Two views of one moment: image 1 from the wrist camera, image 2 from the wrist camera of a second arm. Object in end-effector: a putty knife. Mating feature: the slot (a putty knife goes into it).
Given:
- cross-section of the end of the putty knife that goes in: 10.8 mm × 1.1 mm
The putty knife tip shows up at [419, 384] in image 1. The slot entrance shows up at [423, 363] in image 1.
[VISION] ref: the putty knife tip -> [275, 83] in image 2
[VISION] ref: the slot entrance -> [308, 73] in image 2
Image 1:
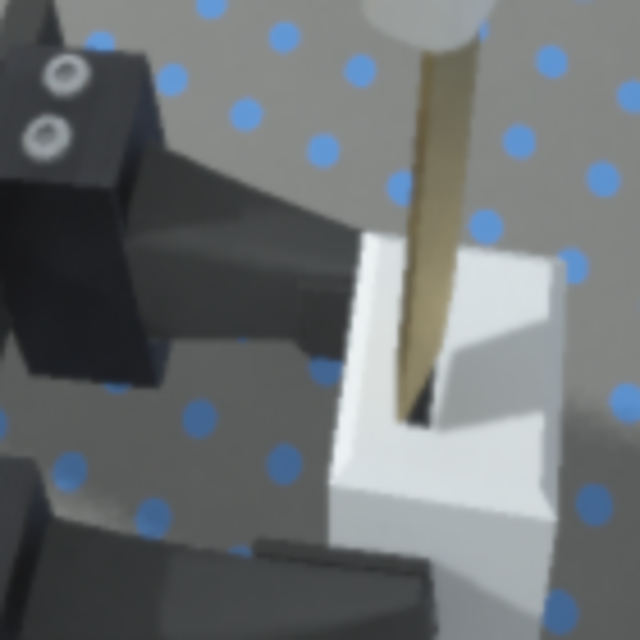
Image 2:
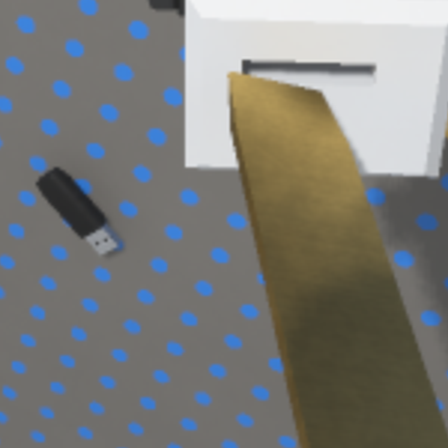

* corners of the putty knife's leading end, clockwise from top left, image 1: [437, 346], [442, 349], [401, 424], [396, 422]
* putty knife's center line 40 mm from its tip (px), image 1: [450, 61]
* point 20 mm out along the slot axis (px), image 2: [313, 221]
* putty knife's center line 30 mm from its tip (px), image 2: [346, 335]
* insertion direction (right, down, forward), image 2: [0.07, -0.59, 0.80]
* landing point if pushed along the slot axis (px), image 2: [275, 71]
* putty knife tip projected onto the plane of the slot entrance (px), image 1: [419, 395]
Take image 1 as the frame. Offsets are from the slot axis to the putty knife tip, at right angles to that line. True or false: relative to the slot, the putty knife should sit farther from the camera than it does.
True
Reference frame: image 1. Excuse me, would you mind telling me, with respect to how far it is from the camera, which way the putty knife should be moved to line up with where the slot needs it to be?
Farther from the camera
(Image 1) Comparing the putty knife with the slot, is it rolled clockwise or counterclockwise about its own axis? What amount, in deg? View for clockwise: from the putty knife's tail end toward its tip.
clockwise, 20 degrees
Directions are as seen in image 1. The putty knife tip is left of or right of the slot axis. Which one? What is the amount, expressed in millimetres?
left, 0.2 mm
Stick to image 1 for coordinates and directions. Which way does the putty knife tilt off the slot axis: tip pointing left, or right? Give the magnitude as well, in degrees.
left, 1 degree
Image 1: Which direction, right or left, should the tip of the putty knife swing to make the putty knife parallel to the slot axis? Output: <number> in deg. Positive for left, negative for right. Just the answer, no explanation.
-1
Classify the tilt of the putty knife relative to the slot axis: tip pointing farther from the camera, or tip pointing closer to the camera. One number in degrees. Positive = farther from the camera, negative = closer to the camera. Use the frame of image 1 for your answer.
-10
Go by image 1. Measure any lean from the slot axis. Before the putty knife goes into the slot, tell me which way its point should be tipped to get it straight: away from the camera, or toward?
Away
